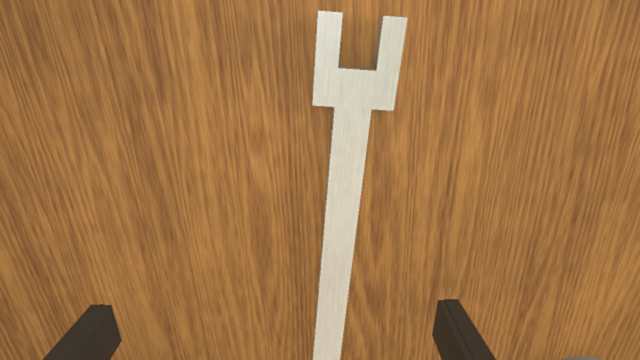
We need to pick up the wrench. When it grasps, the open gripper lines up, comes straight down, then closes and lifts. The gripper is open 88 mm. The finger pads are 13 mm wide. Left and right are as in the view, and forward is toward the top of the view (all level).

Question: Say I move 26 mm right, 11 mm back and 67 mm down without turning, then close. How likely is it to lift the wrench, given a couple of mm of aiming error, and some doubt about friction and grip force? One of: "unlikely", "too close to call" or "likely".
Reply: unlikely
